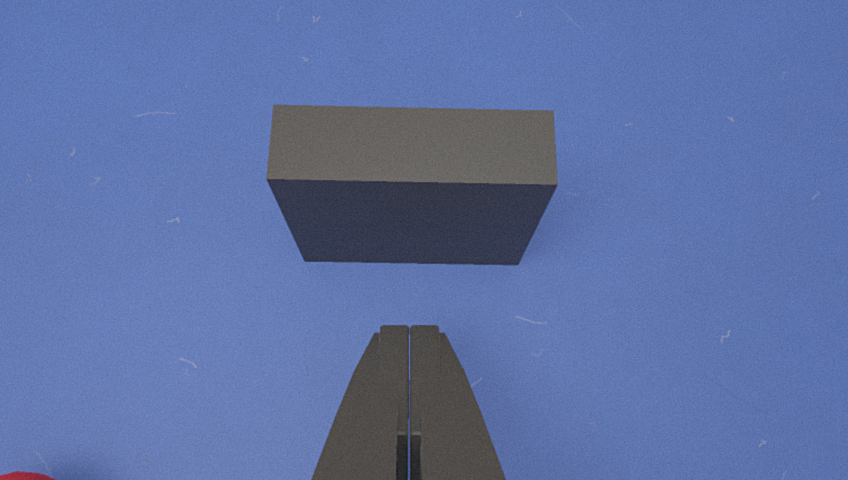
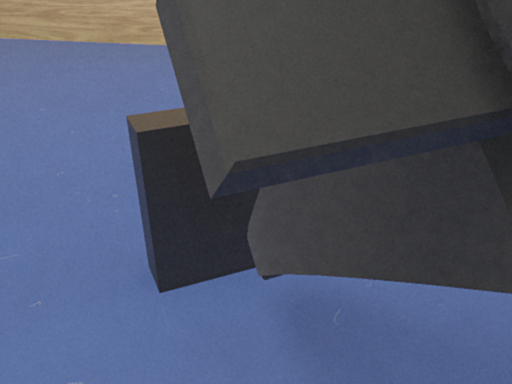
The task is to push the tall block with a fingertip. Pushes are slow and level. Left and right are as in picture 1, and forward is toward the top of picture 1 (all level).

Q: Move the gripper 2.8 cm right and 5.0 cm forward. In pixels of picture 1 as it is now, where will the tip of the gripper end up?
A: (507, 177)

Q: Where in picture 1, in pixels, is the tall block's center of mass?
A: (412, 196)

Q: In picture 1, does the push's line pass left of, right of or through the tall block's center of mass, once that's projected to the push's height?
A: Right of it

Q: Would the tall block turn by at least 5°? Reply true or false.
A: true
